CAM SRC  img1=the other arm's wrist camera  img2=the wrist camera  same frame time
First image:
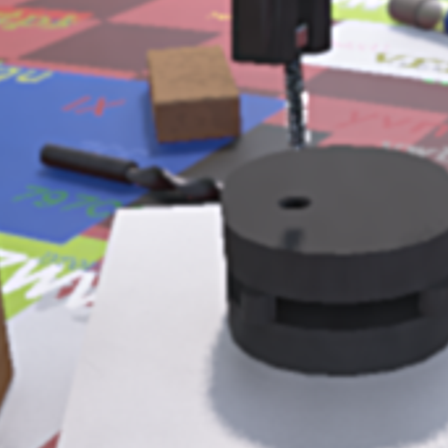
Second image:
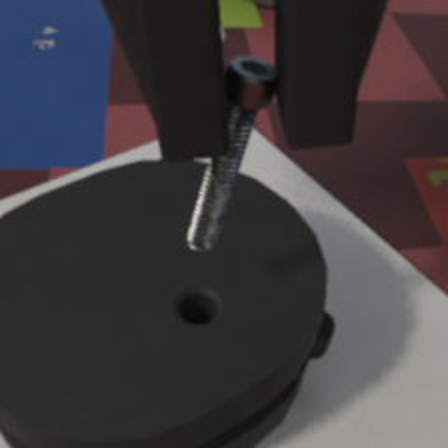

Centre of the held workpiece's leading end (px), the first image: (298, 144)
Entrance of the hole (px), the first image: (294, 202)
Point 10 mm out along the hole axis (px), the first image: (292, 142)
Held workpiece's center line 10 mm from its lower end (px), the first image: (294, 87)
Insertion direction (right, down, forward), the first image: [-0.01, 0.89, 0.46]
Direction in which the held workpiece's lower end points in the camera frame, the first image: [0.01, 0.77, 0.63]
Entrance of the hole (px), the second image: (198, 306)
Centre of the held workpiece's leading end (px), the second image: (200, 242)
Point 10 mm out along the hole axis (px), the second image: (201, 247)
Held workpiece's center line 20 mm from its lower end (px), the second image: (252, 72)
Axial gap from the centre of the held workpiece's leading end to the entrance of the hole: 9.7 mm
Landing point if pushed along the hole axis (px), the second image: (197, 299)
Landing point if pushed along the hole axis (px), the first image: (300, 203)
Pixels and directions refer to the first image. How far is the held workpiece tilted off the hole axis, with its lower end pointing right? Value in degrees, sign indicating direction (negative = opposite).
2
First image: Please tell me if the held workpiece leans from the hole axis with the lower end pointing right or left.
Right
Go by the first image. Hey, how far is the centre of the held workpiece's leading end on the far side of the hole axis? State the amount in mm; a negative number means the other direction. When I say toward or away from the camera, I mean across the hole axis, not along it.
-0.5
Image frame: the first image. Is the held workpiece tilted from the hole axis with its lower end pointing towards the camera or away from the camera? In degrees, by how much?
Away, 12 deg
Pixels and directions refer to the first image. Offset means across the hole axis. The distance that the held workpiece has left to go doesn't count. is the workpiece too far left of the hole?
no
